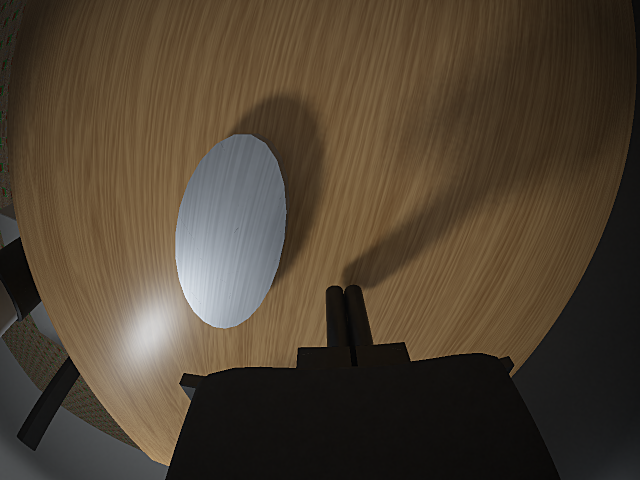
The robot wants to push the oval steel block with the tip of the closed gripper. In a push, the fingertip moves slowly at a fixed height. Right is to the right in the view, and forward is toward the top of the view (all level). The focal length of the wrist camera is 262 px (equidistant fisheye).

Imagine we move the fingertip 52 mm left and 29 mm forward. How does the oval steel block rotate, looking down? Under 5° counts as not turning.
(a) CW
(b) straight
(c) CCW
b

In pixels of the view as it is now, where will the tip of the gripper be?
(238, 246)
